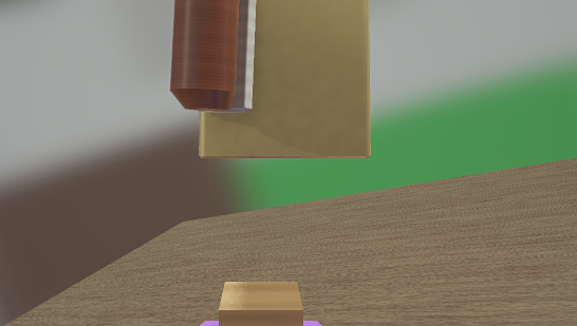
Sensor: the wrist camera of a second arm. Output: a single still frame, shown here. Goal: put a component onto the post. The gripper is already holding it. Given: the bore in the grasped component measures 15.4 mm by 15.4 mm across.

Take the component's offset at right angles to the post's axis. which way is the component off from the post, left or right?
right
